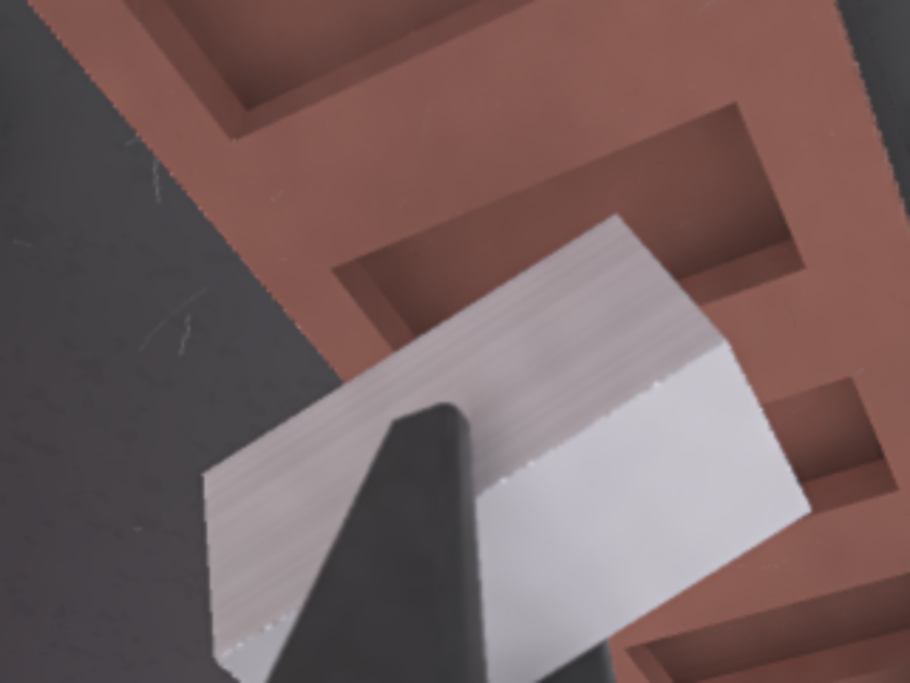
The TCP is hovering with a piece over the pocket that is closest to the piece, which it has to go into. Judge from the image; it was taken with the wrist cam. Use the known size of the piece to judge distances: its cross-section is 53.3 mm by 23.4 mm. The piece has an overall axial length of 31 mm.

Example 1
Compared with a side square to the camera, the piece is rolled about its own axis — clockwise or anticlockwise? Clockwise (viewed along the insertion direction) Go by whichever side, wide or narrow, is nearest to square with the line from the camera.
anticlockwise
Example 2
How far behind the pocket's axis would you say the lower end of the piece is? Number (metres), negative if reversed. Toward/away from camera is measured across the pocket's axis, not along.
0.007
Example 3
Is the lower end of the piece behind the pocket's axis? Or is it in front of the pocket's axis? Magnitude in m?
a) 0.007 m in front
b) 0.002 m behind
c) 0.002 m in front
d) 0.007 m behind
d
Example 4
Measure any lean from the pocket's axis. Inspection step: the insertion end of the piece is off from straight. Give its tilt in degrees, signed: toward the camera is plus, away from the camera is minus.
-14°
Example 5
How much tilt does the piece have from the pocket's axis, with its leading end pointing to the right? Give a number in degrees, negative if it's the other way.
-17
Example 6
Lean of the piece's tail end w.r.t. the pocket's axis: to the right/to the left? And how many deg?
right, 17°
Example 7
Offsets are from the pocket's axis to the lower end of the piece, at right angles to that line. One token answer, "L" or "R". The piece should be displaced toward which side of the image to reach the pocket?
R
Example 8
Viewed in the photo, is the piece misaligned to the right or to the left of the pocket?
Left
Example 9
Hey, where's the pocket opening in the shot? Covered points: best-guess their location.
(567, 268)
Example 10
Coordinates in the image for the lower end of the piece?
(463, 417)
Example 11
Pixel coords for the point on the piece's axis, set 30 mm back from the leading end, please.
(529, 575)
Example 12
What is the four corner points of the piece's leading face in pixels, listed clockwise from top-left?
(203, 473), (615, 213), (698, 367), (327, 599)
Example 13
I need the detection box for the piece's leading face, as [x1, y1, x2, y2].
[203, 213, 698, 599]
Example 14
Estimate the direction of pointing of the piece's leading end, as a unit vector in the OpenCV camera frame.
[-0.32, -0.54, 0.78]
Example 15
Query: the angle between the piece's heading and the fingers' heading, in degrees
21°
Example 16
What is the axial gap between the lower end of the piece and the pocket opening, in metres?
0.022 m
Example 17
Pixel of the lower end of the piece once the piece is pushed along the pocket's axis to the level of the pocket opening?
(481, 301)
